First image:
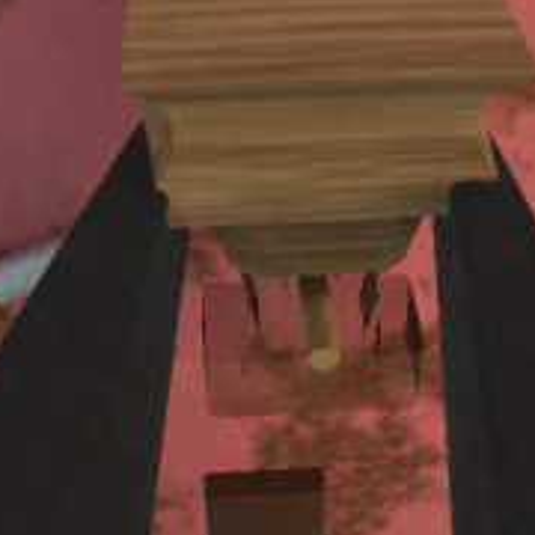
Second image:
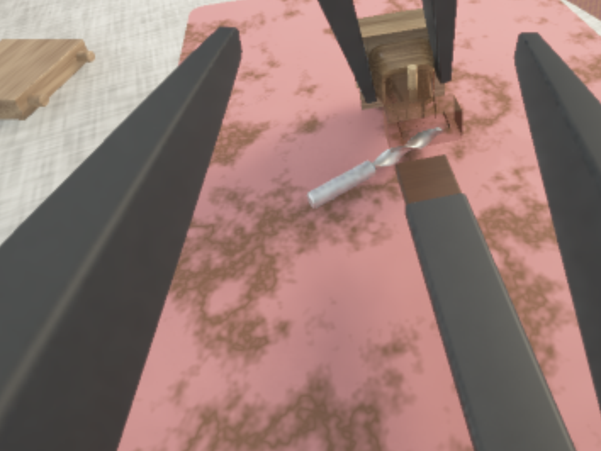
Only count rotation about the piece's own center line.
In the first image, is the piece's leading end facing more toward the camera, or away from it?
Away
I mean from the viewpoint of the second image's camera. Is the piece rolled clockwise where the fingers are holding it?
Yes
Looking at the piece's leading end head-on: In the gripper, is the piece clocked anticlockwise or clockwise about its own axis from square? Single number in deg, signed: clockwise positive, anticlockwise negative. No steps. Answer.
6
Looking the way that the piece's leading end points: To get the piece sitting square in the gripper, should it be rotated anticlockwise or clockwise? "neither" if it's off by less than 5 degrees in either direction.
Clockwise
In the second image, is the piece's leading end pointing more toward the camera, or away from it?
Toward
